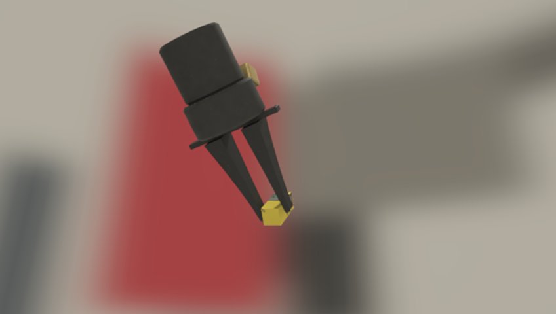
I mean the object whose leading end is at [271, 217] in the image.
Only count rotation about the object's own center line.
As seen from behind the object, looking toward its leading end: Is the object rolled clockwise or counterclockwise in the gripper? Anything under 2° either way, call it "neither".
counterclockwise
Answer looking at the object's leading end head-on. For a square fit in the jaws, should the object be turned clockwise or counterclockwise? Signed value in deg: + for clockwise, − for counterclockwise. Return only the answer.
-18
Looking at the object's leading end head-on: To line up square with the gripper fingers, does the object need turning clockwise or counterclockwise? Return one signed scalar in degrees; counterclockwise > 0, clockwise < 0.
18
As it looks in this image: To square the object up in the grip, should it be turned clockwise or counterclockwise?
counterclockwise
